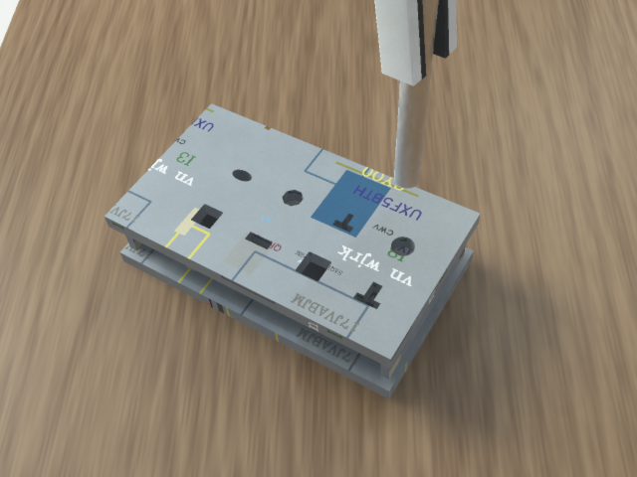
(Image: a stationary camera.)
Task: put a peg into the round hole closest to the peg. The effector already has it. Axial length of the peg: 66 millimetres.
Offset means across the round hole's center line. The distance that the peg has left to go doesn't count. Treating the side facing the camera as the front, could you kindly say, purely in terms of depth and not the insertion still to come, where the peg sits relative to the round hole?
In front of it
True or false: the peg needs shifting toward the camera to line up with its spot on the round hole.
False
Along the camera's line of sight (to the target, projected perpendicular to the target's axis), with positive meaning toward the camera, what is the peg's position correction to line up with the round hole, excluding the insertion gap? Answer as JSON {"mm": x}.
{"mm": -2}
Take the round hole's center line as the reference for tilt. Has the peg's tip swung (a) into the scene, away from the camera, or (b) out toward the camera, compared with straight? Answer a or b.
a
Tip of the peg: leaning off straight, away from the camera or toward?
Away
